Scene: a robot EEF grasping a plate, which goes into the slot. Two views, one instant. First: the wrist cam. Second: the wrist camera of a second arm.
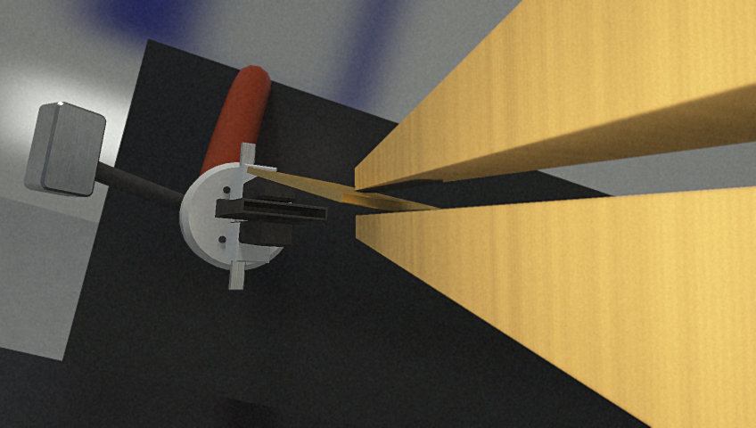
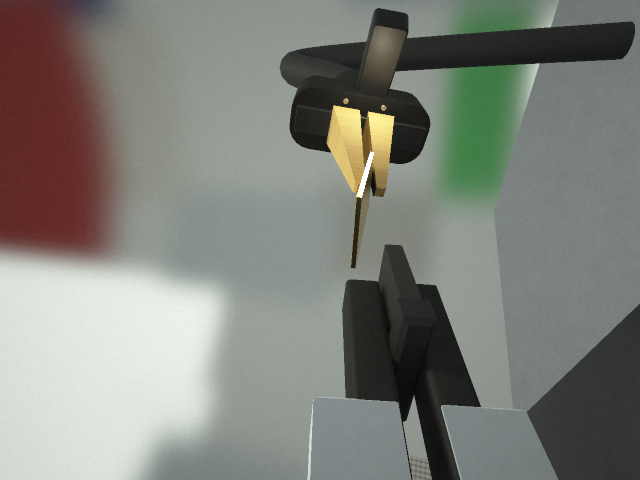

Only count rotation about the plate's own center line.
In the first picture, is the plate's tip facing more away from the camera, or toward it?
Away
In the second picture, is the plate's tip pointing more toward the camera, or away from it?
Toward
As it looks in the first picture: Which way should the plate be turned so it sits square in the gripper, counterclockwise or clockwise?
Counterclockwise
